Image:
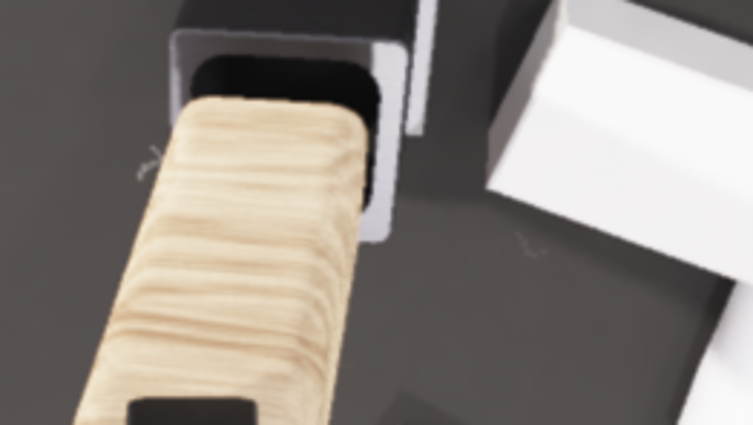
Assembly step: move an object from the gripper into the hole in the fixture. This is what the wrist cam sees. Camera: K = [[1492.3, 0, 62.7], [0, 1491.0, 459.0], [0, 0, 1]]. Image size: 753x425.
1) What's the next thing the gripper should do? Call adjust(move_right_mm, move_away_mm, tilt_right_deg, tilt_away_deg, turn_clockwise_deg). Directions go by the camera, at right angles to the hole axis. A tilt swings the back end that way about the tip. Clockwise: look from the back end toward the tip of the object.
adjust(0.5, -0.2, 0, 0, 0)
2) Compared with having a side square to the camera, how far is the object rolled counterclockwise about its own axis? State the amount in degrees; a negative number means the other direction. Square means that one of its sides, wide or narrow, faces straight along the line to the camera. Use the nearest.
10
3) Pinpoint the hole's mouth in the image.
[282, 141]
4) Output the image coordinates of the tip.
[269, 181]
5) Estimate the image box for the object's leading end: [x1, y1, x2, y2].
[181, 97, 365, 260]
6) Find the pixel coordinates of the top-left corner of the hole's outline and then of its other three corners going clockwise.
[190, 51], [385, 62], [370, 226], [191, 211]
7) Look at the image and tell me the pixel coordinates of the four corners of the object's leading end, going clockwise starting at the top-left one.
[181, 97], [365, 109], [353, 260], [183, 245]
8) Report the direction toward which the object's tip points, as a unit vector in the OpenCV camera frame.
[0.23, -0.69, 0.69]
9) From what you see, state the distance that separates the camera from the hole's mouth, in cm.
20.4 cm
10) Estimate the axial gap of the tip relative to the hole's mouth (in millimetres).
9.4
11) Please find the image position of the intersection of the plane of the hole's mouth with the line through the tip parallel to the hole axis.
[279, 141]
